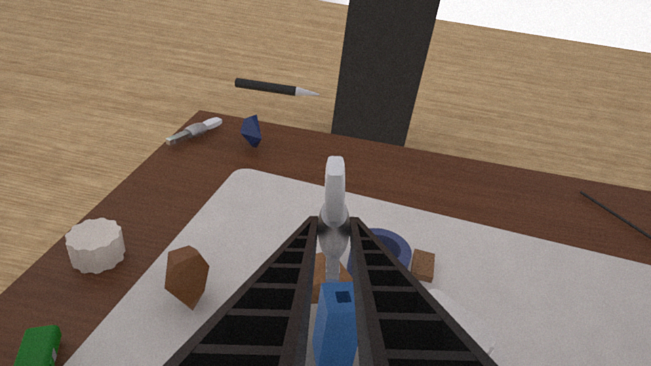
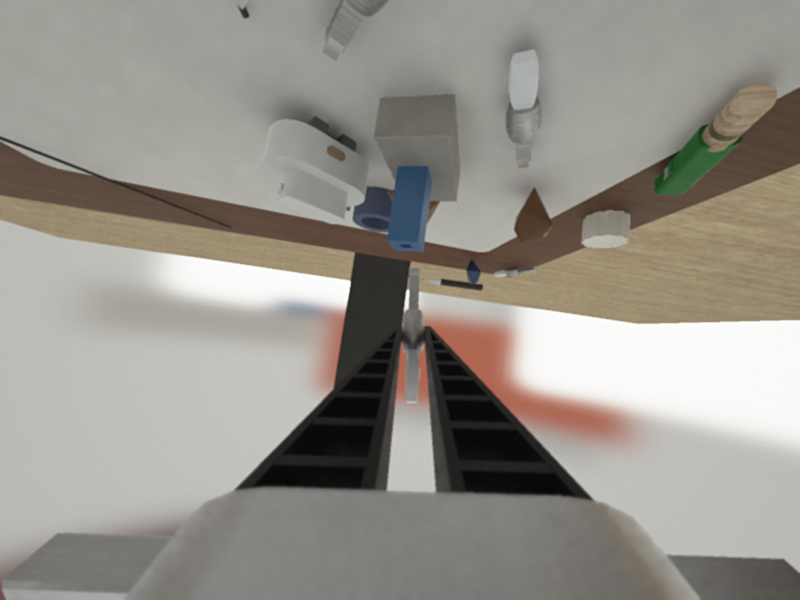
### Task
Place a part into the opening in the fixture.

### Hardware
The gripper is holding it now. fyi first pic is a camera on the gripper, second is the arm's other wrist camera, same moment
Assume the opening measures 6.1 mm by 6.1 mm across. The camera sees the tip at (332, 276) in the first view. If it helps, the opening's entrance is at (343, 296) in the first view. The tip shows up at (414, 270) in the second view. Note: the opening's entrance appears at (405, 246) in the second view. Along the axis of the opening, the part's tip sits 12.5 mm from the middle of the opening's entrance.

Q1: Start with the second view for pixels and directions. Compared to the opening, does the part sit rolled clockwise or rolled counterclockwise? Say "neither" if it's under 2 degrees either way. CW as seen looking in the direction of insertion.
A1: clockwise

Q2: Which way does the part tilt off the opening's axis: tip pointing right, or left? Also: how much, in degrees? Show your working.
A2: Tip at (414, 270)
50 mm back along its center line: (412, 367)
If it were straight, that would be at (401, 367)
The difference has a component of 9.8 px right
At about 2.1 px/mm, that's 9.8 / 2.1 = 4.7 mm
Its tail end leans asin(4.7 / 50) = 5° that way, so its tip points left
Answer: left, 5 degrees

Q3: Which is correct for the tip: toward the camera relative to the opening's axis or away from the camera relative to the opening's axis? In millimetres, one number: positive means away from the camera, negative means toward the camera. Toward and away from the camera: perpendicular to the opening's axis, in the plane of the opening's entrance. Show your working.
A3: The second view: tip at (414, 270), opening at (405, 246)
The first view: tip at (332, 276), opening at (343, 296)
Let g be the gap along the axis, d the offset away from the second view's camera, and s the offset to the right in the second view
s ≈ 6.1 mm
In the second view it looks 11.5 mm out along the axis: 0.96 g + 0.29 d - 0.01 s = 11.5
In the first view it looks 6.7 mm out along the axis: 0.67 g + 0.73 d - 0.09 s = 6.7
Solving: g = 12.5 mm, d = -1.6 mm
Answer: -1.6

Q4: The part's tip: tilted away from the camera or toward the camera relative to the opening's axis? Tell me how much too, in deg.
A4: away, 16 degrees
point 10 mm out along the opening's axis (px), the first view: (346, 279)
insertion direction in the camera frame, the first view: [-0.12, 0.83, 0.55]
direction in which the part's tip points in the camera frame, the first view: [0.00, 0.66, 0.76]
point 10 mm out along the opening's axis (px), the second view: (403, 264)
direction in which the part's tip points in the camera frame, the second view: [0.03, -0.92, 0.38]
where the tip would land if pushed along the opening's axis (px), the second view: (417, 247)
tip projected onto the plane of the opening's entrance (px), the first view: (328, 297)
